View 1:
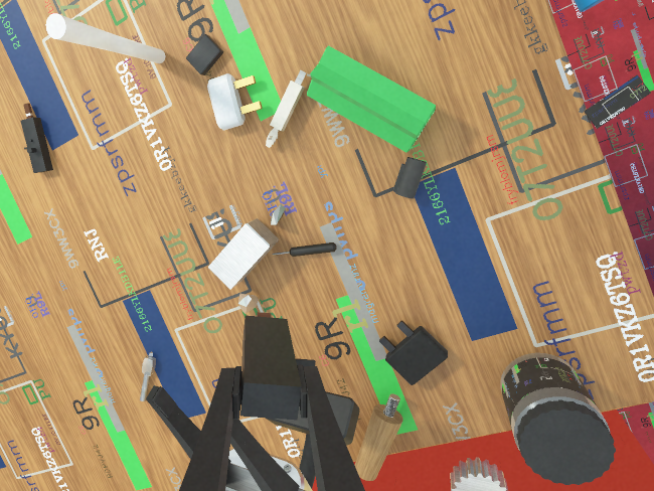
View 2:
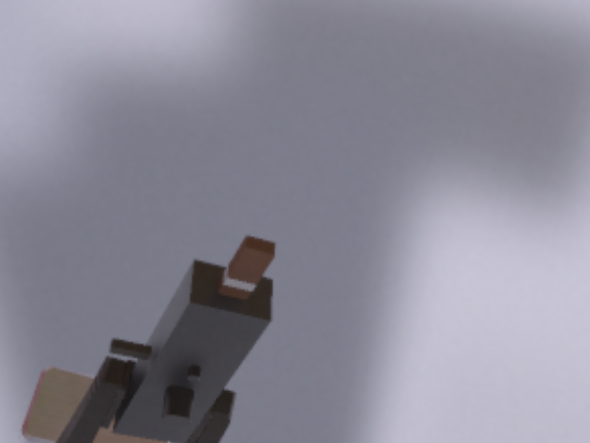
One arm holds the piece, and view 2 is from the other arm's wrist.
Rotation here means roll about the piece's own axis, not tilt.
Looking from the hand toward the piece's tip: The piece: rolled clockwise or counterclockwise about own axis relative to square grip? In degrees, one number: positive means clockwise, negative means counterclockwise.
6.9

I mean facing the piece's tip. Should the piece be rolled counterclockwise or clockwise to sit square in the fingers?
Clockwise

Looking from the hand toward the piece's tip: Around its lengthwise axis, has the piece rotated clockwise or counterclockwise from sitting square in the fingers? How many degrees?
Clockwise, 6.9°
